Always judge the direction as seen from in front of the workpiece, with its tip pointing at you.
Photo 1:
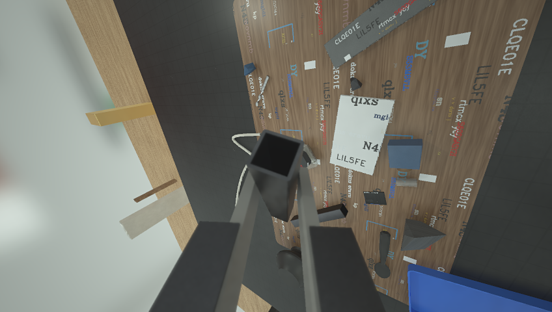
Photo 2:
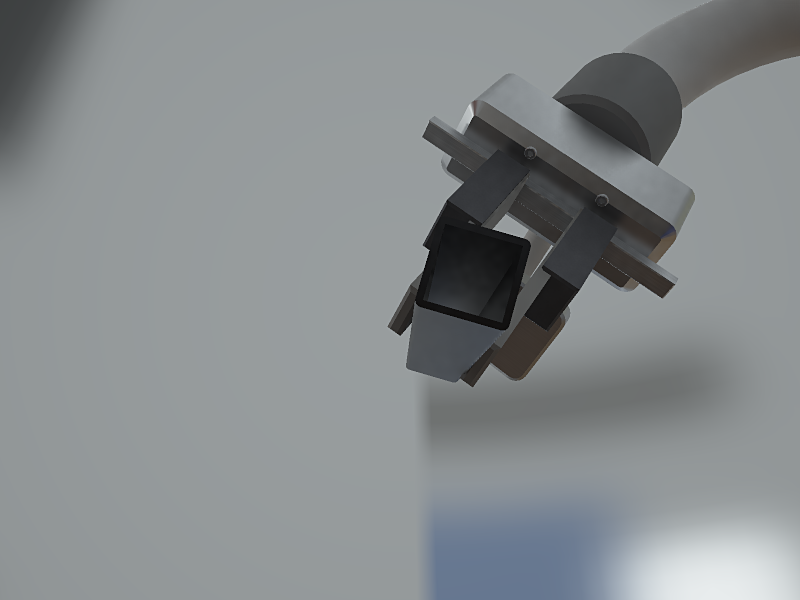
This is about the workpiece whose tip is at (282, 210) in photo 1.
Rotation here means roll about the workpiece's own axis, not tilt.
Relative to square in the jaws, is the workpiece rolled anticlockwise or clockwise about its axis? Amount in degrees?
19 degrees anticlockwise
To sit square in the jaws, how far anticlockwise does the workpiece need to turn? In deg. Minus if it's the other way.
-19
